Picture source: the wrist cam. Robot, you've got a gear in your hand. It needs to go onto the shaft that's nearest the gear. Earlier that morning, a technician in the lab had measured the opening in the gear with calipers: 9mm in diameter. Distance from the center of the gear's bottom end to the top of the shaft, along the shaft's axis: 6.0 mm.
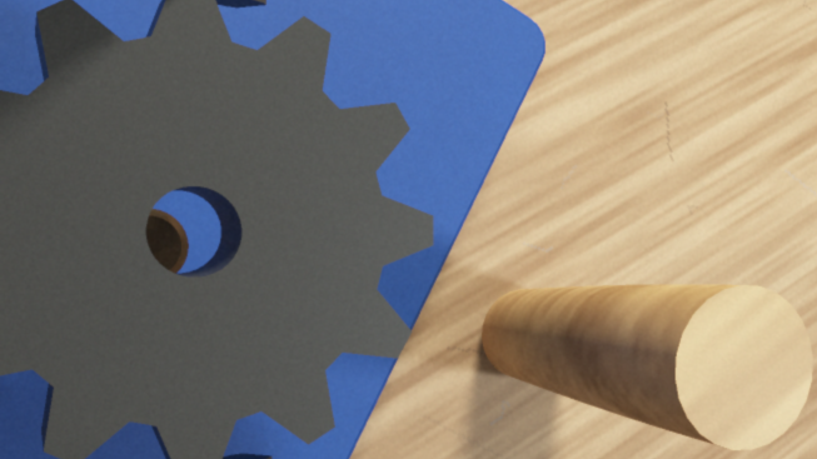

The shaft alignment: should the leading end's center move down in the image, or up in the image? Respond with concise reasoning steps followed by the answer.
Leading end at (178, 231), shaft at (149, 246)
Gap along the axis ≈ 6.0 mm
Pushed straight on, it lands at (171, 232)
Its miss has a component of 13.5 px up in the image
Scale that way ≈ 8.88 px/mm
Offset = 13.5 / 8.88 = 1.5 mm
Answer: Down
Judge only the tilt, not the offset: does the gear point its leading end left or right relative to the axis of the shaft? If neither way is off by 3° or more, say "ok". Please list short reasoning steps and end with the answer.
Leading end at (178, 231)
10 mm back along its center line: (190, 231)
If it were straight, that would be at (190, 229)
The difference has a component of 0.1 px right
At about 10.5 px/mm, that's 0.1 / 10.5 = 0.0 mm
Its rear end leans asin(0.0 / 10) = 0° that way
Answer: ok
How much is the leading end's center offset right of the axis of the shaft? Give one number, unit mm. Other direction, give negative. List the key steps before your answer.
Leading end at (178, 231), shaft at (149, 246)
Gap along the axis ≈ 6.0 mm
Pushed straight on, it lands at (171, 232)
Its miss has a component of 22.2 px right
Scale that way ≈ 9.48 px/mm
Offset = 22.2 / 9.48 = 2.3 mm
Answer: 2.3
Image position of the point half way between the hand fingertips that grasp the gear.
(254, 231)
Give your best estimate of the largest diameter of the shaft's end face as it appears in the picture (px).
65 px
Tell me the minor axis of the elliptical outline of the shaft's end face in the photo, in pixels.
61 px
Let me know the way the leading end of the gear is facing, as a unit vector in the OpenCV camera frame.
[-0.46, -0.02, 0.89]
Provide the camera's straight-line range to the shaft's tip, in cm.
13.7 cm
